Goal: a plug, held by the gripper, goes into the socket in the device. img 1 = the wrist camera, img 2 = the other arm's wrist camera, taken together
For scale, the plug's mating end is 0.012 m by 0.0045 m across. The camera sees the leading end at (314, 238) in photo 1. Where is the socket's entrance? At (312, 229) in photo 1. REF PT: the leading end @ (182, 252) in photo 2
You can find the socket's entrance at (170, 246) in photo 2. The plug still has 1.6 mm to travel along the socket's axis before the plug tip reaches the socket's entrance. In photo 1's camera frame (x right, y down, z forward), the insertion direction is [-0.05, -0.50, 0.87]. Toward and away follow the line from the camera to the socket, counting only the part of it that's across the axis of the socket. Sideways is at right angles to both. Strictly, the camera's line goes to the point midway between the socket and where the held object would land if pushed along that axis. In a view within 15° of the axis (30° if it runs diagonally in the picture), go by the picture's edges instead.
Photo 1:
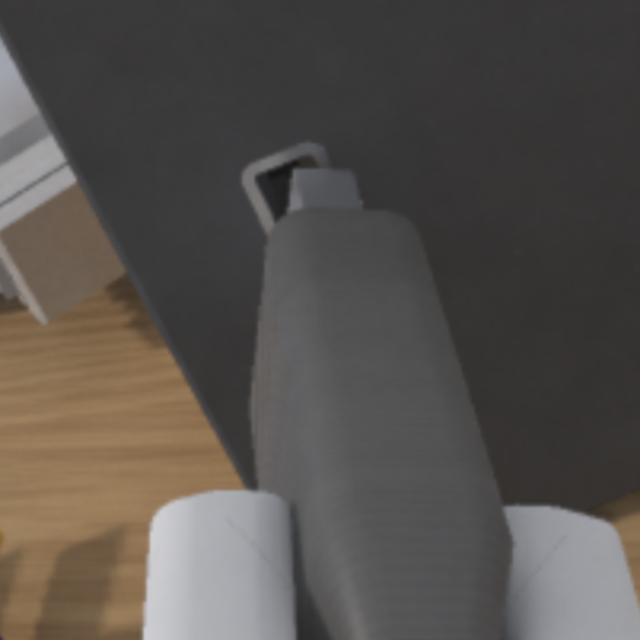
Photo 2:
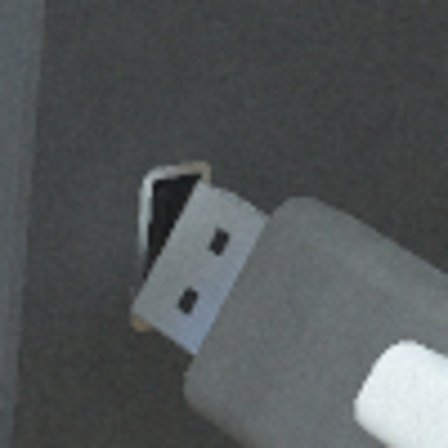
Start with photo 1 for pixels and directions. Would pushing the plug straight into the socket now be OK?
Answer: No. Twist the plug 27.9 degrees counterclockwise, as seen from its tail end. Then slide it straight in.
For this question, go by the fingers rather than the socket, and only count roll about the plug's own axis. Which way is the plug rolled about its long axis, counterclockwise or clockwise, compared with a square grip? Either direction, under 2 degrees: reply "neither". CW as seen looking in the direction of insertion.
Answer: neither
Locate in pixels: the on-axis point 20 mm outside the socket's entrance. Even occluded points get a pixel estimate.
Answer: (339, 377)
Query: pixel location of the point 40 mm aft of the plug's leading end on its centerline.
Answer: (386, 607)
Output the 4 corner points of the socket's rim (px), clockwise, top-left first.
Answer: (252, 175), (311, 151), (370, 281), (313, 303)
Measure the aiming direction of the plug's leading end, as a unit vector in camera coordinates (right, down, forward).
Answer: [-0.06, -0.50, 0.86]
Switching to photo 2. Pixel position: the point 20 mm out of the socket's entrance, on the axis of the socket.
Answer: (316, 341)
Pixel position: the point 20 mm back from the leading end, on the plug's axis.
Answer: (330, 351)
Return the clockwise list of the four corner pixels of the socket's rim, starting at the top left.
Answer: (152, 179), (201, 171), (188, 311), (139, 320)
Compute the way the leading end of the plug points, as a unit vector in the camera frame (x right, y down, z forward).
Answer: [-0.58, -0.38, 0.72]
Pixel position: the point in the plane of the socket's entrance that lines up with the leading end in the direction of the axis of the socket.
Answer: (171, 245)
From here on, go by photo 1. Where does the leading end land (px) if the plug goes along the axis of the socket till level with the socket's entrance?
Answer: (313, 228)
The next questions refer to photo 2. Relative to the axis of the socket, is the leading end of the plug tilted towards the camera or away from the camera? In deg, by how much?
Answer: towards, 0.7 degrees
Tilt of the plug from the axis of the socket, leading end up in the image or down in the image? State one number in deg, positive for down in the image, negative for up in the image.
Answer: -0.4
